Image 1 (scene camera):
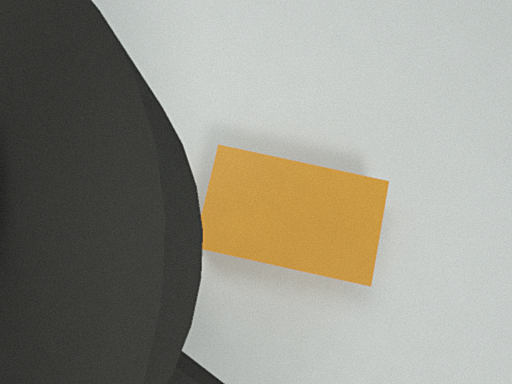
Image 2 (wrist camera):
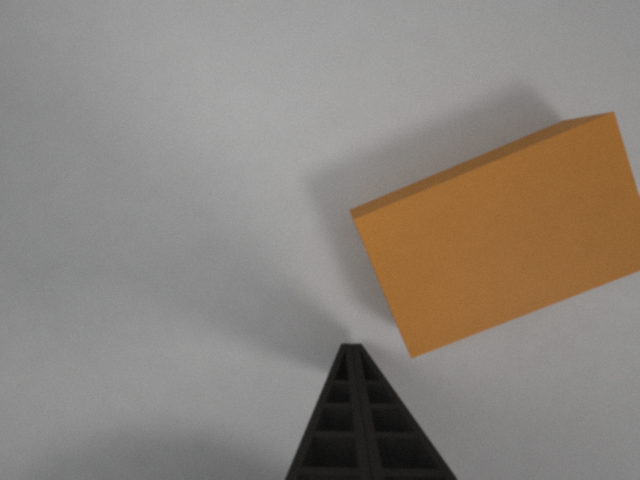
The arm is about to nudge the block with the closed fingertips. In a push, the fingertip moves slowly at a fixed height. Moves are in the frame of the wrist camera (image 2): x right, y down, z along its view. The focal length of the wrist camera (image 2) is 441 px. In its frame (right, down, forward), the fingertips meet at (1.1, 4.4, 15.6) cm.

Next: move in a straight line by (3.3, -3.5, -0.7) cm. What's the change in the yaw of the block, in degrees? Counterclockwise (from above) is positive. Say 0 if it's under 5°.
0
